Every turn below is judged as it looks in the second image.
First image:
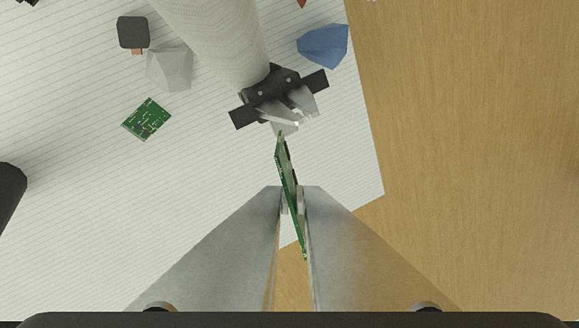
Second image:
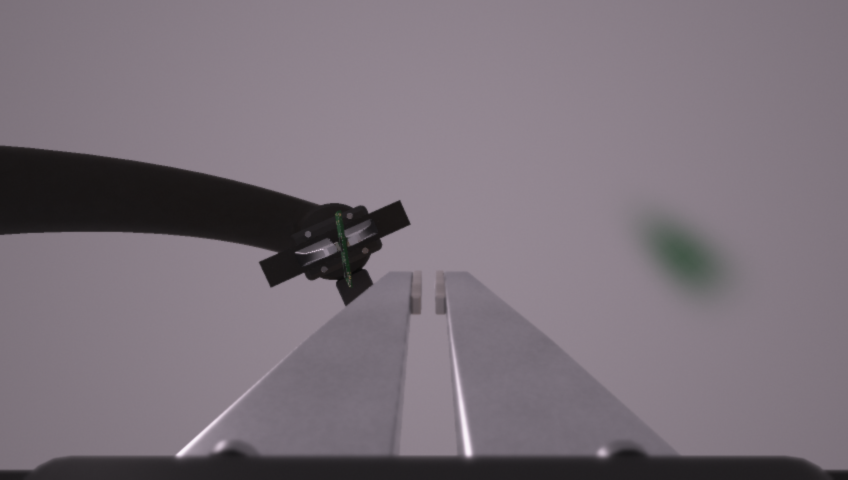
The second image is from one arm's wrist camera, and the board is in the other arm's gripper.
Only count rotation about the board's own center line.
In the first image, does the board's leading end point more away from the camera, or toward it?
Away
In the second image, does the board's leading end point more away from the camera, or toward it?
Toward
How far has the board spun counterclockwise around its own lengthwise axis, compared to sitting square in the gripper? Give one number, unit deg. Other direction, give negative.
-15
